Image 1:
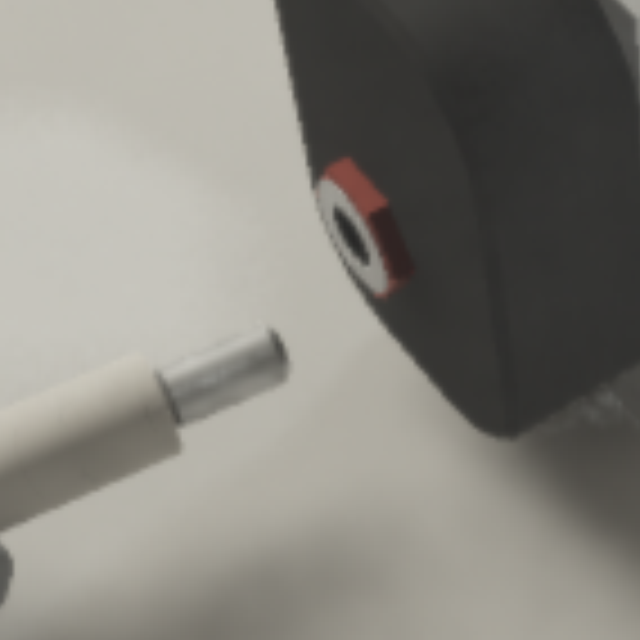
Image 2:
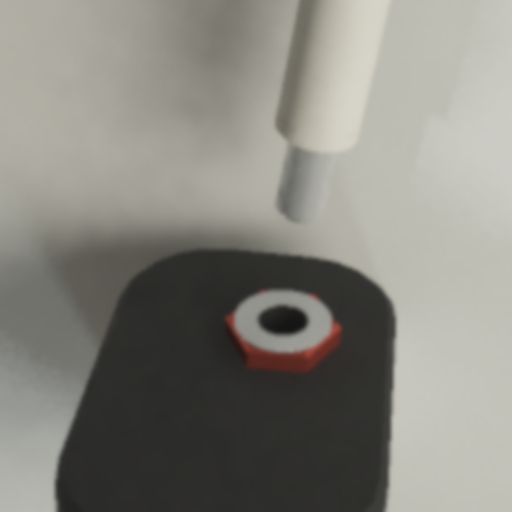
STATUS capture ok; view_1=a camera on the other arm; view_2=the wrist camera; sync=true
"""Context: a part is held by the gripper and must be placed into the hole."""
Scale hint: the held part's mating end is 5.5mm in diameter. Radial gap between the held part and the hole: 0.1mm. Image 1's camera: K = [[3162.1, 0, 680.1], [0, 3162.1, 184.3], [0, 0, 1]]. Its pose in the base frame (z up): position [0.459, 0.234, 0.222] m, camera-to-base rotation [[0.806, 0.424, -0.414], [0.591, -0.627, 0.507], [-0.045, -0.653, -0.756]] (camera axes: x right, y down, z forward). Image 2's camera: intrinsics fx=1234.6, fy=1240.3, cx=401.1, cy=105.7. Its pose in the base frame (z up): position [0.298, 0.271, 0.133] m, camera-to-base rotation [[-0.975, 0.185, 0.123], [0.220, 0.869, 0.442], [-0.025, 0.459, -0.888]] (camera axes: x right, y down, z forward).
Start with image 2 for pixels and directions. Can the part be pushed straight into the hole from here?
No. Tilt the part's back end 7 degrees to the left, pivoting on its tip. Shift the part 0.9 mm to the left and 9.0 mm nearer to the camera. Then guide it straight in.
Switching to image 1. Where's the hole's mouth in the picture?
[351, 236]
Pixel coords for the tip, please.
[281, 349]
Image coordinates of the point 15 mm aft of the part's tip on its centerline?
[115, 421]
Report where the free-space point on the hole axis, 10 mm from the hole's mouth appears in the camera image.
[247, 294]
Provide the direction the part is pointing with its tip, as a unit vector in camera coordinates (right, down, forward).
[0.88, -0.38, 0.28]
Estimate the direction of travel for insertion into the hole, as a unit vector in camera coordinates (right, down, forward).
[0.81, -0.47, 0.35]
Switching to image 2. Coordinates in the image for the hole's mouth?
[283, 320]
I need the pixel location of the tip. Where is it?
[297, 213]
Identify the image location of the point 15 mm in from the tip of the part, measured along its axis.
[323, 97]
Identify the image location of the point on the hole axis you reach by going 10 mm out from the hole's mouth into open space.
[287, 243]
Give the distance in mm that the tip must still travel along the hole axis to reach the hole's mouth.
8.1 mm
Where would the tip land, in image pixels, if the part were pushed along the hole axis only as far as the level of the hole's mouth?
[294, 272]
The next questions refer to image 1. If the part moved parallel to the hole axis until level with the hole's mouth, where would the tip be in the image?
[363, 303]
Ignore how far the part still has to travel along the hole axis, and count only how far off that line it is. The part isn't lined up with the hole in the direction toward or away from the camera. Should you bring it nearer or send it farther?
Nearer
